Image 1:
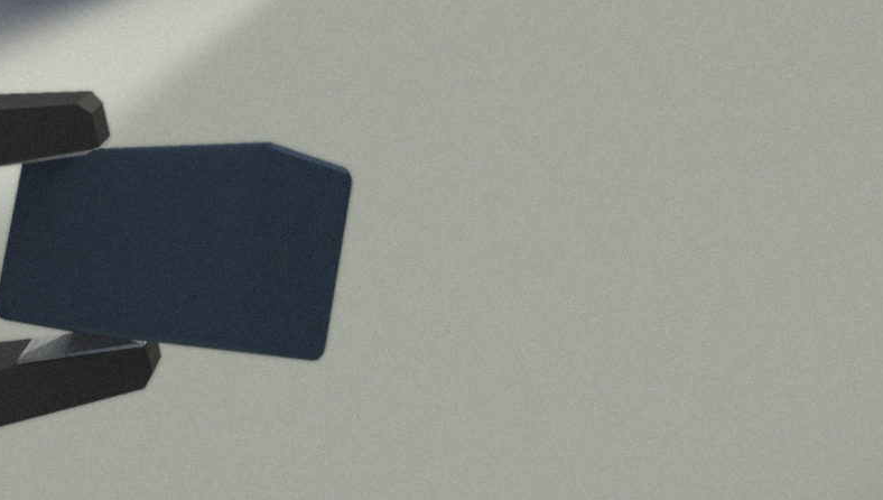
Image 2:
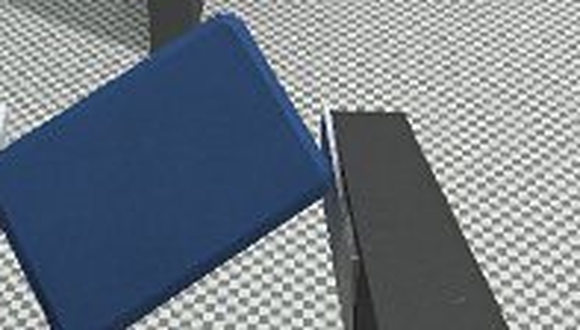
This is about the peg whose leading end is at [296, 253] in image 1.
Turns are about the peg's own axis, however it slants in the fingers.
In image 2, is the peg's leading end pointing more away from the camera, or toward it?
Away
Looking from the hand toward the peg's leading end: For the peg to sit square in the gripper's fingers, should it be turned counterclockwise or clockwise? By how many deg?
Clockwise, 30.8 degrees
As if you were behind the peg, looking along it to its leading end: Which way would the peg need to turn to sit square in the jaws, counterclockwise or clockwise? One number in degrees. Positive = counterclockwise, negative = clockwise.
-30.8
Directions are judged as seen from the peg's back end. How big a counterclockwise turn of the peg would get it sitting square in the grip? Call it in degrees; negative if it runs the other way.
-30.8
